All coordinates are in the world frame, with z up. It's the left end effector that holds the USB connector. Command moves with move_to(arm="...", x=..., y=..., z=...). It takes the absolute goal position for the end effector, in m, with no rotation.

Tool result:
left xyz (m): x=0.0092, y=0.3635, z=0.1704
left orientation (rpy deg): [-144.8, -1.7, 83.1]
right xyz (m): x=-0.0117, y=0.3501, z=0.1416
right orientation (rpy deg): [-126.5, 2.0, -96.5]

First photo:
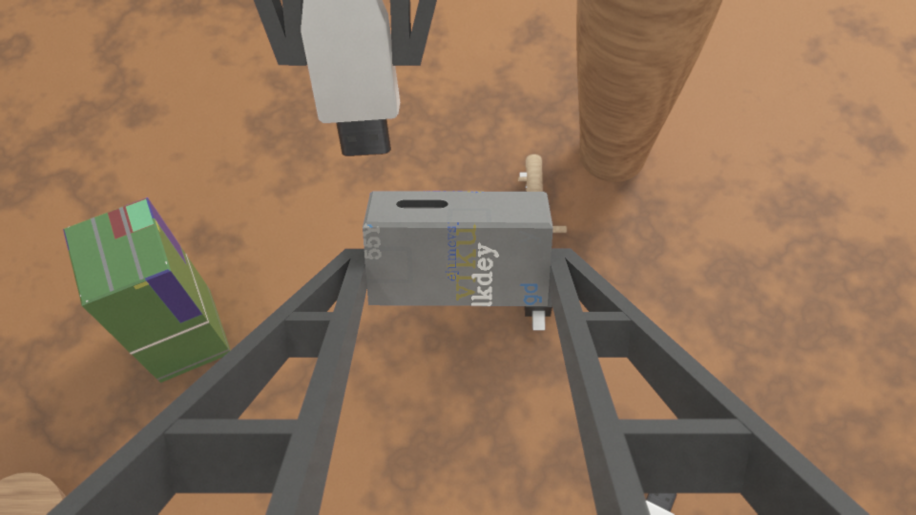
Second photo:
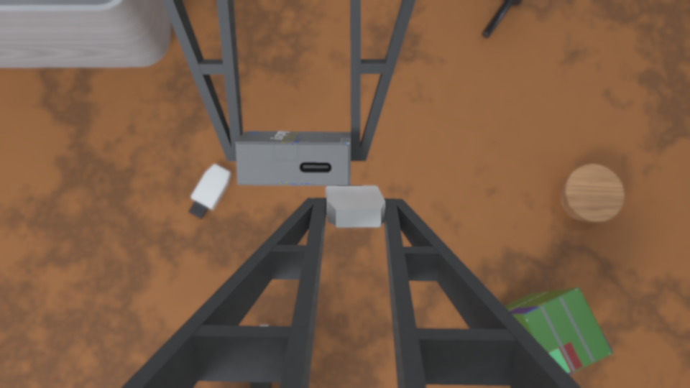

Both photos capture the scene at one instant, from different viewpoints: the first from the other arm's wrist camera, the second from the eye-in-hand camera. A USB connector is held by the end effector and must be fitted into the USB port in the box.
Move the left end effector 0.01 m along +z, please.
move_to(arm="left", x=0.0092, y=0.3635, z=0.1804)
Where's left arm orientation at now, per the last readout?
[-144.8, -1.7, 83.1]
